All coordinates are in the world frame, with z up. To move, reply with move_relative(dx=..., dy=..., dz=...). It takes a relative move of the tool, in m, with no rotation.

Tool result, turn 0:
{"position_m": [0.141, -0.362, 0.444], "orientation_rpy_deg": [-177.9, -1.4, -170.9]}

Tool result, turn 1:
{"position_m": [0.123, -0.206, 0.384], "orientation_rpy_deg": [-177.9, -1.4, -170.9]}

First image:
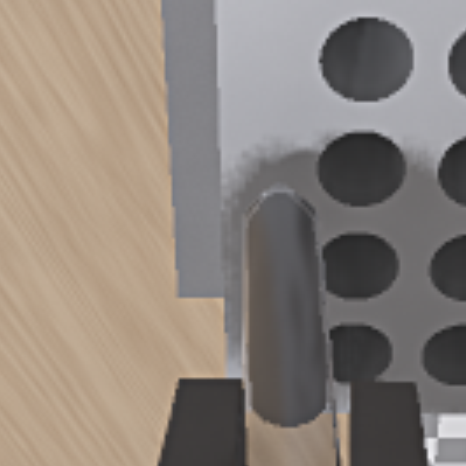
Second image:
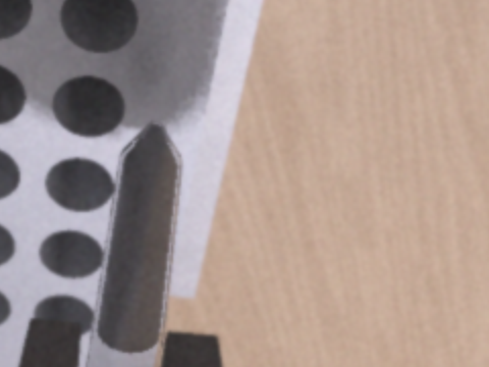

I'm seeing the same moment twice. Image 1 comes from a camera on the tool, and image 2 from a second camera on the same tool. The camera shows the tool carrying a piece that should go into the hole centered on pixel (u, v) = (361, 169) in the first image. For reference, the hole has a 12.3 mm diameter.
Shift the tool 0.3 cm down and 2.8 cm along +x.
move_relative(dx=0.028, dy=0.000, dz=-0.003)
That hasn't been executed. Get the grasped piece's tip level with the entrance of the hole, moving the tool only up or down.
move_relative(dx=0.000, dy=0.000, dz=-0.004)
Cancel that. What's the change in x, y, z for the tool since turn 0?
[-0.018, 0.156, -0.060]
